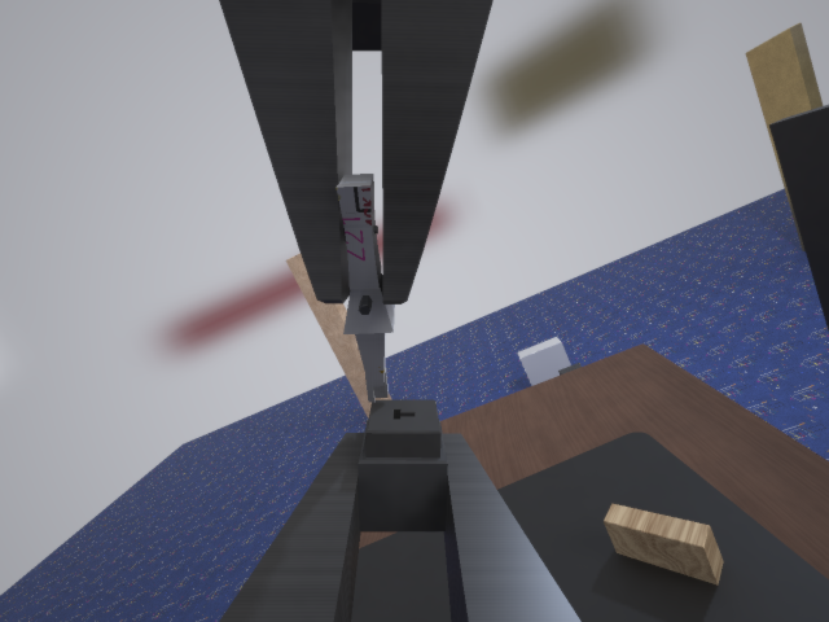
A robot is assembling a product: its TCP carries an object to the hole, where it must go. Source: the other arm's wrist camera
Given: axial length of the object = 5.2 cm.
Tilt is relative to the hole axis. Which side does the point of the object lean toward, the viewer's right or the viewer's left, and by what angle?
The viewer's right, 4°
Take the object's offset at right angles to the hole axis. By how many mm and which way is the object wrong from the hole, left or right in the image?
6 mm left
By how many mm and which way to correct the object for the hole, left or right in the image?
6 mm right
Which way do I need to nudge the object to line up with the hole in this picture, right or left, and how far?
Right, 6 mm
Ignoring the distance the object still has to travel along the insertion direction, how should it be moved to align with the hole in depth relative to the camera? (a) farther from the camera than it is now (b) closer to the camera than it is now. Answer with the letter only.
b
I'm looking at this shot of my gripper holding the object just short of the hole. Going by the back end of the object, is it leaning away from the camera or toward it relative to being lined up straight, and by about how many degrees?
Toward the camera, 19°
